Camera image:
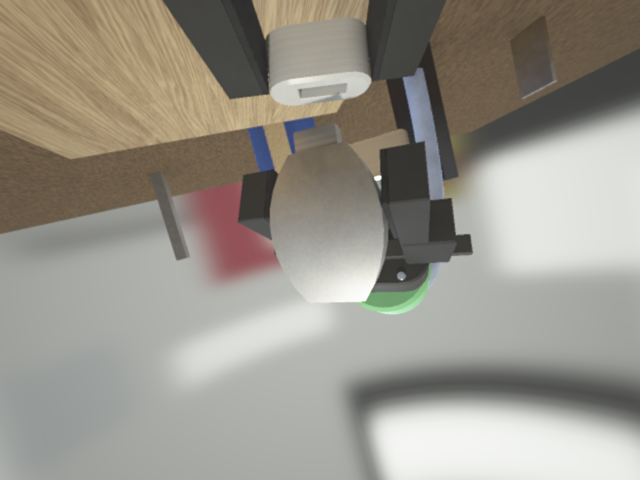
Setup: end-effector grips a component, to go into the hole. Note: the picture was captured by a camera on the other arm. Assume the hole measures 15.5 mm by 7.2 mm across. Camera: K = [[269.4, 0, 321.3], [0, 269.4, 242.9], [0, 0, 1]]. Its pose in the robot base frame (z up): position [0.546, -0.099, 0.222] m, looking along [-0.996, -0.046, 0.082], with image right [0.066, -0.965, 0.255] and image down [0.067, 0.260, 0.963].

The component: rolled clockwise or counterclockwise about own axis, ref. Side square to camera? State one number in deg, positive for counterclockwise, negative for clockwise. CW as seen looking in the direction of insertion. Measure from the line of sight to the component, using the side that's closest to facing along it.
18
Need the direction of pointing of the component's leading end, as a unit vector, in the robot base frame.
[-0.01, -0.12, -0.99]
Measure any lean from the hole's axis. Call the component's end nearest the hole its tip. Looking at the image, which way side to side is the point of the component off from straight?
Left
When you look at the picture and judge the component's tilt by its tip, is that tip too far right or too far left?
The tip is too far left.
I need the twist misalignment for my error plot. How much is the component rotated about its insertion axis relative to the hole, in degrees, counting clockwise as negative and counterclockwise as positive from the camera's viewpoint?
17°
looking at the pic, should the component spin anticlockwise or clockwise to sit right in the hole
clockwise
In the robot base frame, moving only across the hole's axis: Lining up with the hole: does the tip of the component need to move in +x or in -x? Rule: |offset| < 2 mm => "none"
none
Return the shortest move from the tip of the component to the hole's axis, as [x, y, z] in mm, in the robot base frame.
[0.5, -3.2, 0.5]
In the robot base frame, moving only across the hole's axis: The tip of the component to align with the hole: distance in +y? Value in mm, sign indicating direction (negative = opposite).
-3.2
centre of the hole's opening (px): [322, 91]
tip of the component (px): [316, 129]
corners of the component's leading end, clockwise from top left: [294, 132], [333, 121], [338, 127], [301, 137]
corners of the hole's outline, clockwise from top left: [297, 89], [347, 83], [346, 94], [300, 99]
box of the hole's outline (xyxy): [297, 83, 347, 99]
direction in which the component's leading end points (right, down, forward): [-0.13, -0.99, -0.06]
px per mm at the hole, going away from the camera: 1.5
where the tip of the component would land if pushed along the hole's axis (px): [312, 93]
